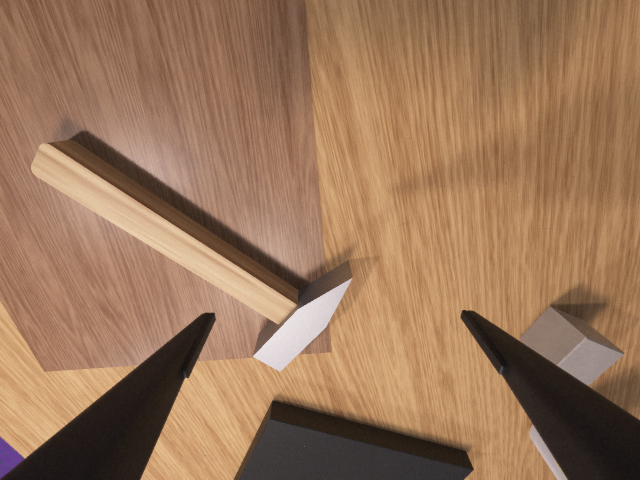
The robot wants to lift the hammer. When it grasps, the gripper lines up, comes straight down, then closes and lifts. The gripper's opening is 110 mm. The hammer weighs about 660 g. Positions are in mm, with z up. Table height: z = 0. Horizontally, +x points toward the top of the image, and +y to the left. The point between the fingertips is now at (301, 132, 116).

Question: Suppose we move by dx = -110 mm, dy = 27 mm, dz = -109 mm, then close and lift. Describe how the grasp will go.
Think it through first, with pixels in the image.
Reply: Open fingertips: (239, 336) and (357, 335)
Their height above the table: 7 mm
Way in: clear.
The fingers overlap it by 22 mm from their tips.
Width at the pads: 34 mm
Once gripped, the pads press on it about 25° from head-on.
Weight: about 660 g
Center of mass: (288, 313), 33 mm horizontally from the middle of where it's gripped
That's more twist than the pads can resist.
Answer: It swings in the fingers, since they grip too far from its center of mass.

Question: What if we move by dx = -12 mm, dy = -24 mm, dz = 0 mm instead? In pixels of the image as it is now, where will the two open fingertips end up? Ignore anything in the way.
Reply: (271, 335) and (507, 333)

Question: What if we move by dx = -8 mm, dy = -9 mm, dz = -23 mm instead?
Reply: (248, 300) and (455, 298)

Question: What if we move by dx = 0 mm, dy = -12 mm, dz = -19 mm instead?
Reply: (250, 291) and (467, 289)

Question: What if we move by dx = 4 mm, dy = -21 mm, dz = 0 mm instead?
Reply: (262, 307) and (509, 305)

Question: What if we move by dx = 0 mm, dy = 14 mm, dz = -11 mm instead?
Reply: (192, 301) and (421, 299)

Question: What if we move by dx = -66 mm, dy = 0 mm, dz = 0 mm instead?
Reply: (233, 415) and (437, 412)

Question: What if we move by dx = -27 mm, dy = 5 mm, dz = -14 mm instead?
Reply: (222, 340) and (429, 338)

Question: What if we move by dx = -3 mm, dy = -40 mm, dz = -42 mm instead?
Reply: (307, 273) and (495, 272)
